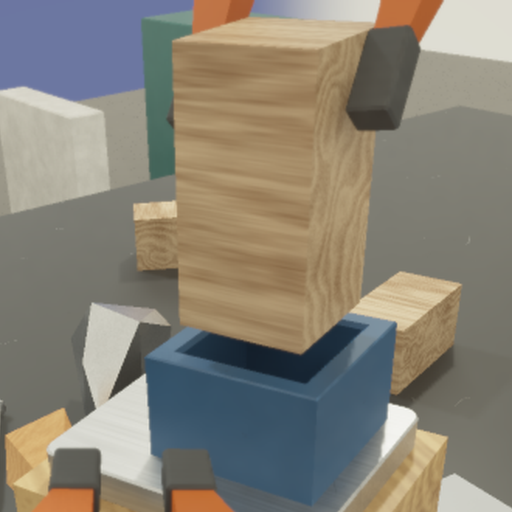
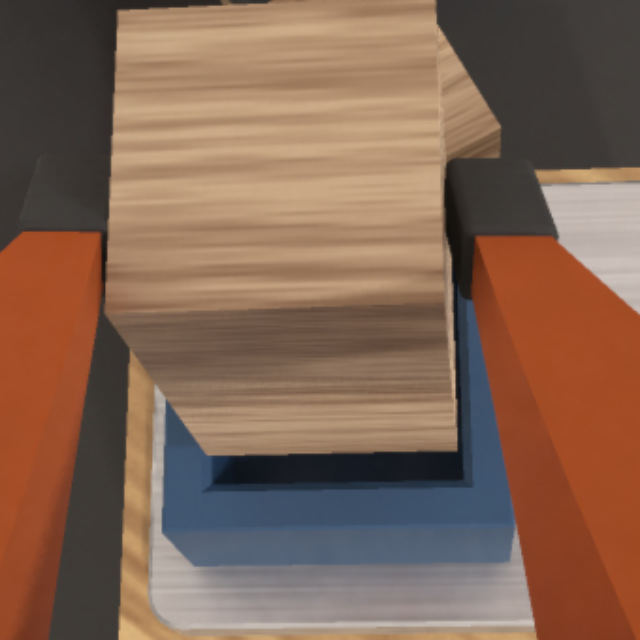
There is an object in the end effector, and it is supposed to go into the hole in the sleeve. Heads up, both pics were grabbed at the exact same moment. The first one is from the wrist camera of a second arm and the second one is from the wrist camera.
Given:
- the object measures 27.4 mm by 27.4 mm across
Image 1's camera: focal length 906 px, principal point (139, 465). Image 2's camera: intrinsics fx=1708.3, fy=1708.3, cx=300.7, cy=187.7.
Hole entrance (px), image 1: (273, 338)
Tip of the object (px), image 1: (271, 313)
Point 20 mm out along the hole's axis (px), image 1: (274, 247)
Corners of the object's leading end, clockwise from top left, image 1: (179, 324), (245, 278), (360, 302), (301, 354)
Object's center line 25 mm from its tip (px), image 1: (275, 193)
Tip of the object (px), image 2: (330, 332)
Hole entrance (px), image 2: (335, 357)
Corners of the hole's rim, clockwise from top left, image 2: (214, 244), (455, 237), (463, 478), (210, 482)
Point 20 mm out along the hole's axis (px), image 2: (321, 305)
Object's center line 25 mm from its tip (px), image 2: (308, 260)
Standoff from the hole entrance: 6.1 mm
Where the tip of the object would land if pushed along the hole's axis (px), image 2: (334, 347)
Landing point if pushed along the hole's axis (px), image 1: (270, 340)
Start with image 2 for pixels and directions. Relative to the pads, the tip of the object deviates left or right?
Right
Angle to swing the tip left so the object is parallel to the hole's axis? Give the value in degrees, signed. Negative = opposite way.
1
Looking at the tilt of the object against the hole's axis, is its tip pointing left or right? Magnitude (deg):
Right, 1°
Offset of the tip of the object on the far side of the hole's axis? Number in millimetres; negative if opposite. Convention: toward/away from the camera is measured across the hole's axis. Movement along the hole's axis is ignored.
1.2
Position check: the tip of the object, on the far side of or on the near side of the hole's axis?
Far side
